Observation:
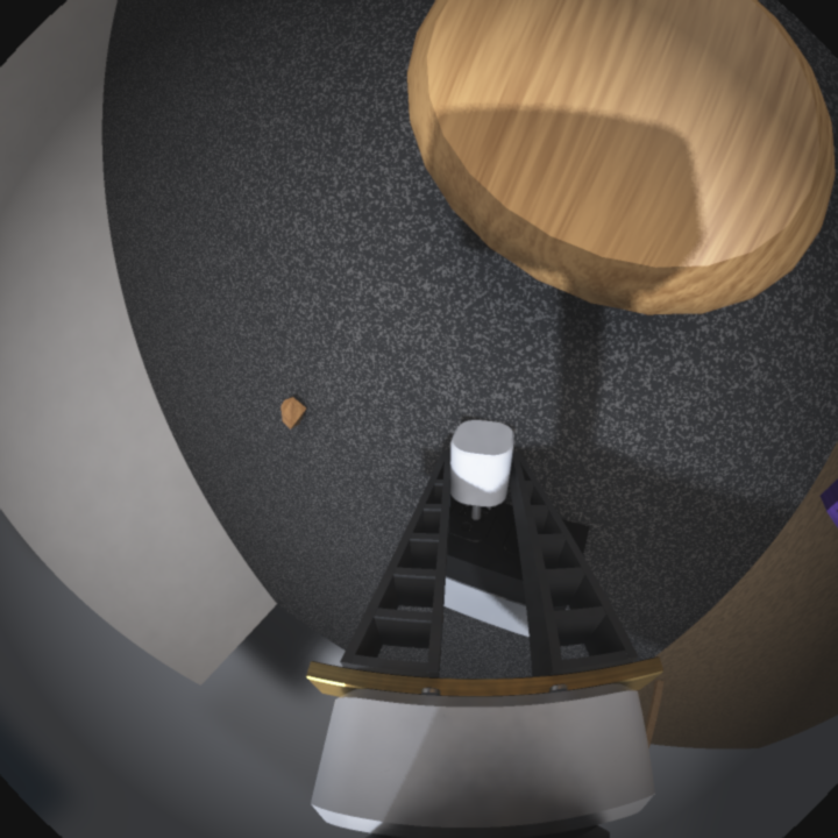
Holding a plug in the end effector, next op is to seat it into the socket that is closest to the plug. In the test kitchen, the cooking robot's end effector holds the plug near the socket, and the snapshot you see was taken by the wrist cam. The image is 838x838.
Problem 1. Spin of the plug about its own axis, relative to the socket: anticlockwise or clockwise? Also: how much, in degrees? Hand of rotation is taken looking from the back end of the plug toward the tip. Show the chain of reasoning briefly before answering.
Across its tip, its midline runs from (465, 508) to (490, 511)
Matched to the socket, that would run from (466, 506) to (489, 513)
So it's rolled about 13° anticlockwise
=> Anticlockwise, 13°

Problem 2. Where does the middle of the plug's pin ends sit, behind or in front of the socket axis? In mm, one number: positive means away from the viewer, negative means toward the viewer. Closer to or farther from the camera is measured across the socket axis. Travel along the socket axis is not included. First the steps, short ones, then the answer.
Tip at (477, 510), socket at (470, 519)
Gap along the axis ≈ 9.8 mm
Pushed straight in, it lands at (476, 521)
Its miss has a component of 1.9 px toward the viewer
Scale that way ≈ 1.29 px/mm
Offset = 1.9 / 1.29 = 1.5 mm
=> -1.5

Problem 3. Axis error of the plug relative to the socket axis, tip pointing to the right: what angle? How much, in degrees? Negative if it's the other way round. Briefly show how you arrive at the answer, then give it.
Tip at (477, 510)
30 mm back along its center line: (481, 467)
If it were straight, that would be at (479, 469)
The difference has a component of 1.7 px to the right
At about 1.98 px/mm, that's 1.7 / 1.98 = 0.9 mm
Its back end leans asin(0.9 / 30) = 2° that way, so its tip points to the left
=> -2

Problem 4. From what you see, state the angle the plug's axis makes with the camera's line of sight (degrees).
47°

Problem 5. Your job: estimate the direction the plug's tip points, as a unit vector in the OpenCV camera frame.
[0.03, 0.88, 0.48]
